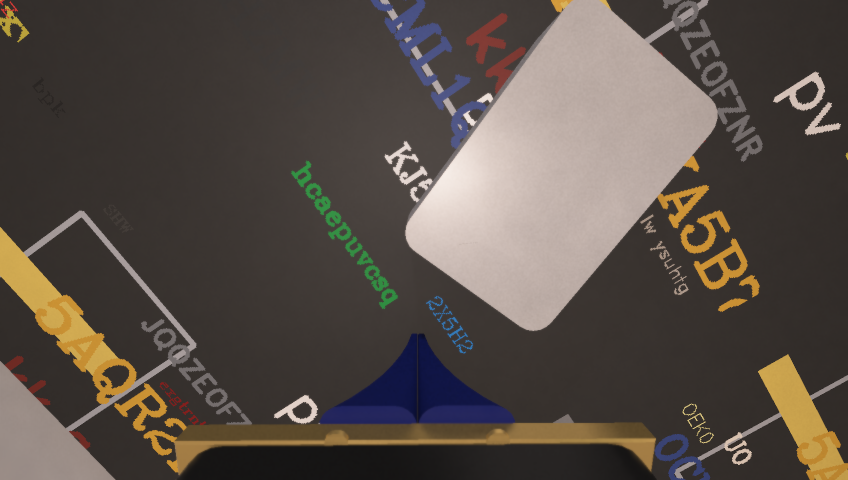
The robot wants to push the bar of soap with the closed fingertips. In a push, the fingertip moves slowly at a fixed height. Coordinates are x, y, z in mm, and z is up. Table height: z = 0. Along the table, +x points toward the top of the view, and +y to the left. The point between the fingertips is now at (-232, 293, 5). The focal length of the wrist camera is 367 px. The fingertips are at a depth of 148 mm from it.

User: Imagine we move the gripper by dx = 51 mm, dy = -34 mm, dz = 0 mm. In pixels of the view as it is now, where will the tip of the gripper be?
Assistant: (506, 213)

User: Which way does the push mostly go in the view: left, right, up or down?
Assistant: up

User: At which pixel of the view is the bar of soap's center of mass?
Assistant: (543, 176)

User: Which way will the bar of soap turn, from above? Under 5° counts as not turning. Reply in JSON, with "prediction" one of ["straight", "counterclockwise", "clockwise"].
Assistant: {"prediction": "straight"}
